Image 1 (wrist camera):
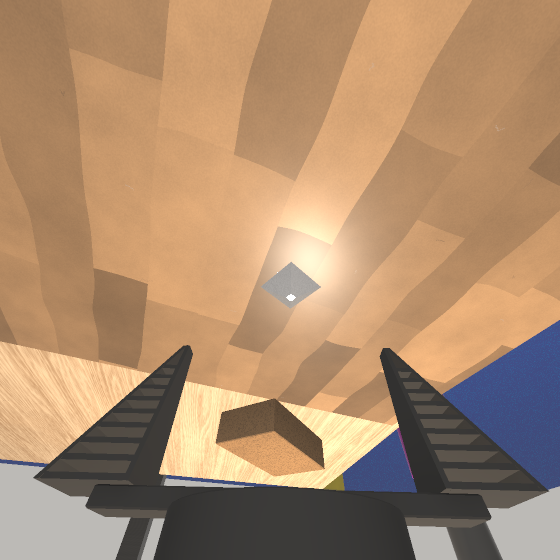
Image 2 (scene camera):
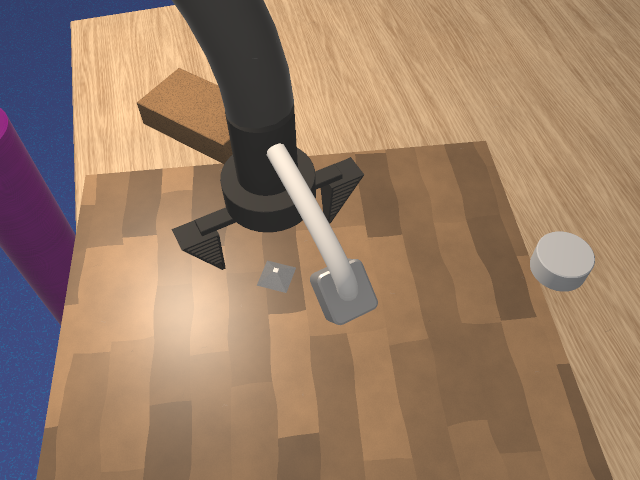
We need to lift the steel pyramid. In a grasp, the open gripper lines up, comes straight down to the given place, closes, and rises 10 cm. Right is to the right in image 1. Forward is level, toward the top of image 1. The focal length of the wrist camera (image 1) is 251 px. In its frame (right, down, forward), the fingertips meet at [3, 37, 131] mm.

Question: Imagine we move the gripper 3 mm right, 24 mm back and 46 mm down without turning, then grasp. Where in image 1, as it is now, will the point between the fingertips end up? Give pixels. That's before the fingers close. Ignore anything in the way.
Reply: [289, 318]

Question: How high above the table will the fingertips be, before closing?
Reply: 8 mm

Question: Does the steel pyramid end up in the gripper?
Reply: No.
